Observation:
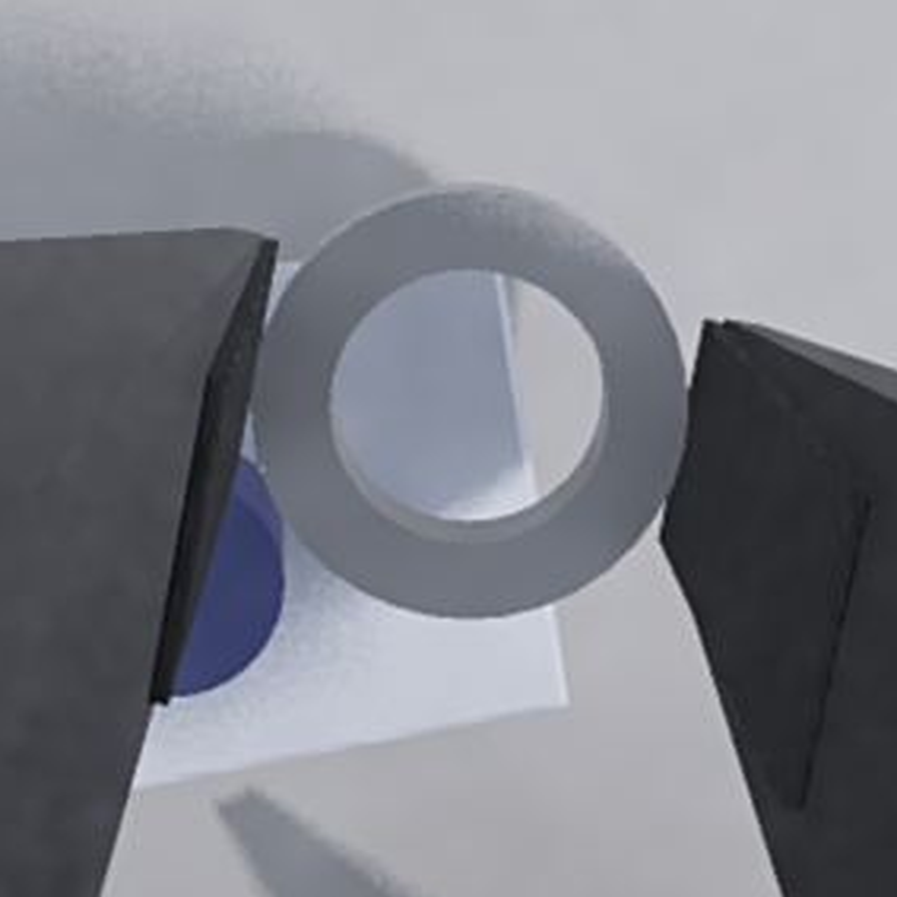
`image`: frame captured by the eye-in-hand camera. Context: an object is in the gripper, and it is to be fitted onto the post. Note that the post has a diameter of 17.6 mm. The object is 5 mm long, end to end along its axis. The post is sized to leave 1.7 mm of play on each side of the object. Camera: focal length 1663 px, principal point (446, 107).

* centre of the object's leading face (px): (468, 390)
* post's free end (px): (174, 588)
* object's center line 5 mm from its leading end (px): (469, 406)
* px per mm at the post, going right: 12.6
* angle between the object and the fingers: 1.9°
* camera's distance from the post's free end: 14.1 cm
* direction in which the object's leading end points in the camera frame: [0.00, -0.09, 1.00]
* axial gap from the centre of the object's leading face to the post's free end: 6 mm
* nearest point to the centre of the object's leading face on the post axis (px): (170, 609)
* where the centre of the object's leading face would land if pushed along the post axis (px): (460, 378)

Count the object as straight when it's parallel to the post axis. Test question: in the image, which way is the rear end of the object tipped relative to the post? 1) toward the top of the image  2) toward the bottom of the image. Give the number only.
2

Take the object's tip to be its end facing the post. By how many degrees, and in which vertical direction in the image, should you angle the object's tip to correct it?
5.1° down

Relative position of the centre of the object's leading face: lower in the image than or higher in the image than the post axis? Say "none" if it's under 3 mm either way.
higher

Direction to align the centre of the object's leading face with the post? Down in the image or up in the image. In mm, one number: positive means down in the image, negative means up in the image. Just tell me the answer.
16

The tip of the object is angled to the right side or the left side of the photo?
It is angled to the right side.

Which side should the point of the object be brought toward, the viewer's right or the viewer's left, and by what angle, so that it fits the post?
The viewer's left, 5.7°
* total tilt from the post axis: 7.6°
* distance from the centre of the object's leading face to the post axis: 28 mm
